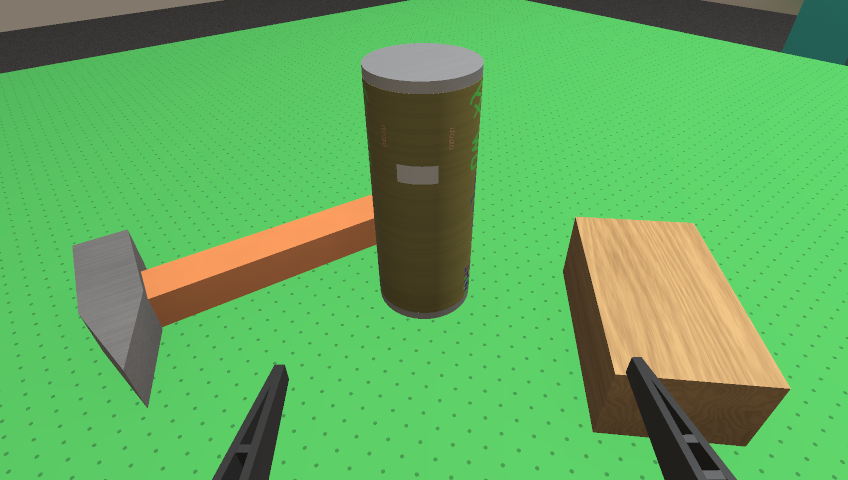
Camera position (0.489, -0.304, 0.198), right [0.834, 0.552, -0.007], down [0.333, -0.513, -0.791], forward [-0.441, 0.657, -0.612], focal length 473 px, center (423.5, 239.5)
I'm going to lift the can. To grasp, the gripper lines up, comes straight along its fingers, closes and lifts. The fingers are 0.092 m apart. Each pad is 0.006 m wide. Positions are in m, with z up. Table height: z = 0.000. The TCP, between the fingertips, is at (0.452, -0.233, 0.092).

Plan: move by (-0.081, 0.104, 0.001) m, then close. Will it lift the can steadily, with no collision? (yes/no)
yes

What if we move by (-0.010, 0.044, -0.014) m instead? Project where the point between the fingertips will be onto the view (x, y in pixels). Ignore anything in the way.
(494, 295)

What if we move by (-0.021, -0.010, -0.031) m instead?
(382, 421)

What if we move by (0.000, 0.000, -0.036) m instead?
(454, 439)

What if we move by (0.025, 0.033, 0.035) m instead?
(618, 230)
